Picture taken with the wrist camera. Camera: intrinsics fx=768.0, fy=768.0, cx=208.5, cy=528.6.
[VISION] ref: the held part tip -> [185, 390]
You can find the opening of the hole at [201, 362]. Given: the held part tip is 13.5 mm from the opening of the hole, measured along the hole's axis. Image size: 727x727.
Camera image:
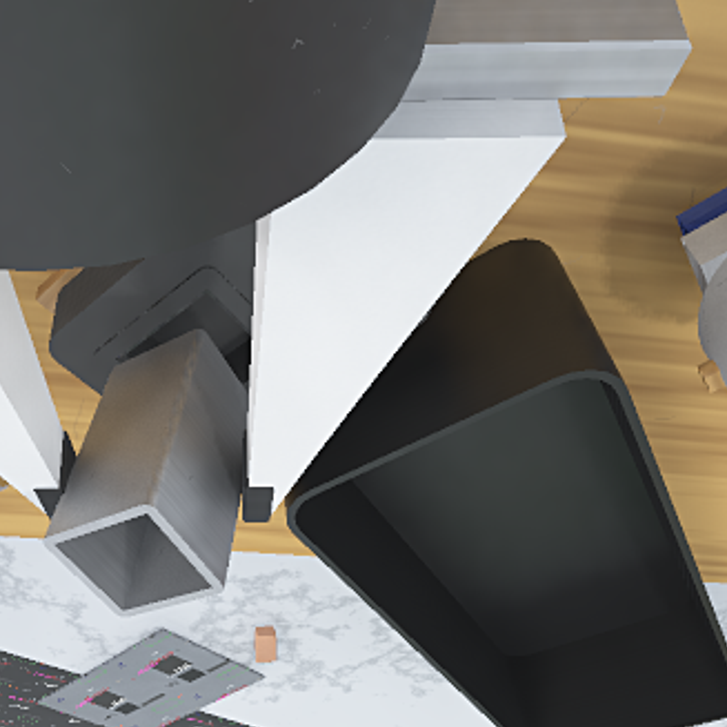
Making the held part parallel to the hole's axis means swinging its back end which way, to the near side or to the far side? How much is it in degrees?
far side, 4 deg
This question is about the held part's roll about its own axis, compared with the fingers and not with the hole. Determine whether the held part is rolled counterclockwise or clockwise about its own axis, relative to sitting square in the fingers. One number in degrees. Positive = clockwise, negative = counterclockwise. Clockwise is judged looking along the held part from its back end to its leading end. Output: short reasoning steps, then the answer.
Across its leading end, its midline runs from [153, 348] to [214, 429]
Square in the fingers, that would run from [182, 343] to [187, 433]
So it's rolled about 31° counterclockwise
Answer: -31
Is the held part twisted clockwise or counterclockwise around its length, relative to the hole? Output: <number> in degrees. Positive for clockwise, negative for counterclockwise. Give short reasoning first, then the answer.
Across its leading end, its midline runs from [153, 348] to [214, 429]
Matched to the hole, that would run from [147, 351] to [220, 426]
So it's rolled about 9° clockwise
Answer: 9
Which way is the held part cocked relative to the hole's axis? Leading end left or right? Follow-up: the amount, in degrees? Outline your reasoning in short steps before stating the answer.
Leading end at [185, 390]
50 mm back along its center line: [145, 526]
If it were straight, that would be at [184, 536]
The difference has a component of 38.6 px left
At about 4.39 px/mm, that's 38.6 / 4.39 = 8.8 mm
Its back end leans asin(8.8 / 50) = 10° that way, so its leading end points right
Answer: right, 10 deg
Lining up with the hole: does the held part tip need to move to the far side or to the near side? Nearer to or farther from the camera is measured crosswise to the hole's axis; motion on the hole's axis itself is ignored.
far side
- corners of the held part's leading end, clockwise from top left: [109, 368], [202, 325], [260, 412], [170, 446]
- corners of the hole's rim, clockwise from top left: [124, 359], [206, 297], [277, 365], [197, 418]
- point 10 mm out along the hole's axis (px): [201, 386]
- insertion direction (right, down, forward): [-0.02, -0.78, 0.62]
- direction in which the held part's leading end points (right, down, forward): [0.16, -0.73, 0.66]
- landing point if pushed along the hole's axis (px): [185, 358]
